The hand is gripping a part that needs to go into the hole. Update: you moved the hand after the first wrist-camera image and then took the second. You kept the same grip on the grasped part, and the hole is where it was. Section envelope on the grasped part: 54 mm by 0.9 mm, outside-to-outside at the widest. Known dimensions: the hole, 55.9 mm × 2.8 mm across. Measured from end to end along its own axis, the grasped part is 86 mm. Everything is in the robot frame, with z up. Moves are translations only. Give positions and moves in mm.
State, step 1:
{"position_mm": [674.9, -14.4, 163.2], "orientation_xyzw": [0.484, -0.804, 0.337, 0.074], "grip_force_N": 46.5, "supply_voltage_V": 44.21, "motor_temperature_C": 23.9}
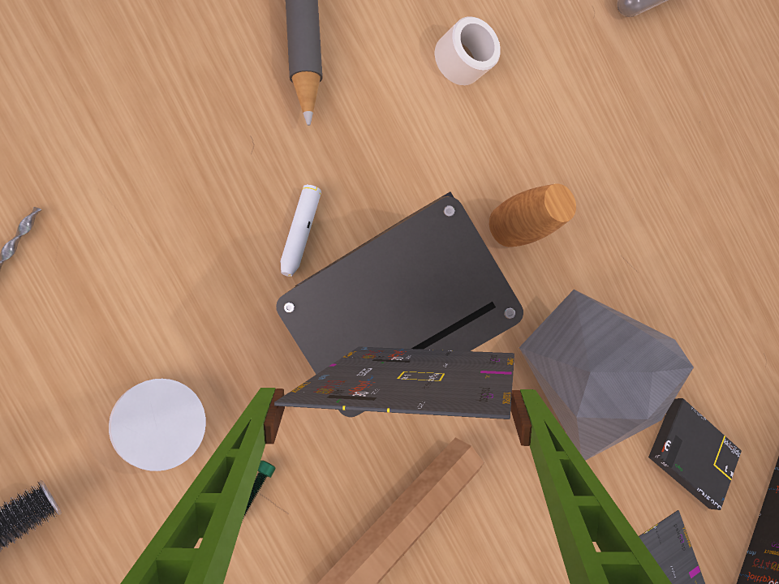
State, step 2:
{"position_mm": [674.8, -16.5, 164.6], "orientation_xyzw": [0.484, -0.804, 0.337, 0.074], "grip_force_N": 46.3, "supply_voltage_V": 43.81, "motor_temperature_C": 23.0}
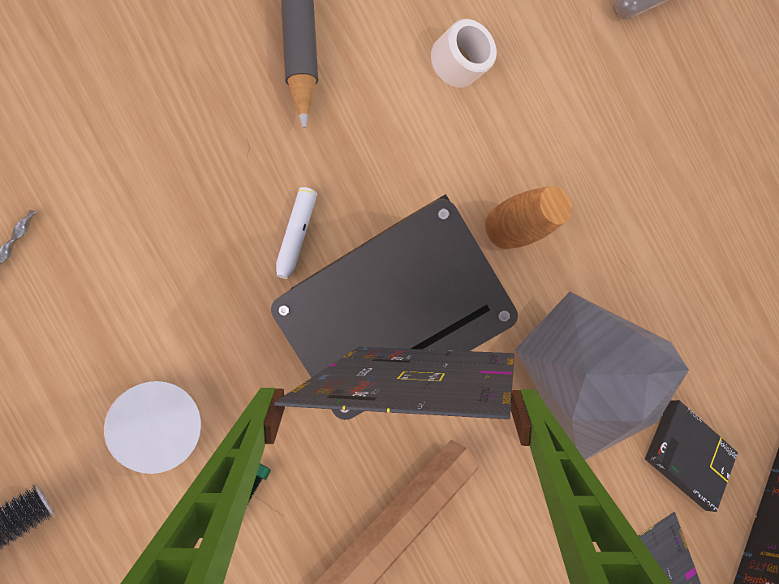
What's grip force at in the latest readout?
46.3 N

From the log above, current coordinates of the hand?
[674.8, -16.5, 164.6]

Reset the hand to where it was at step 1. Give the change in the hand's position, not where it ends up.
[0.1, 2.1, -1.4]
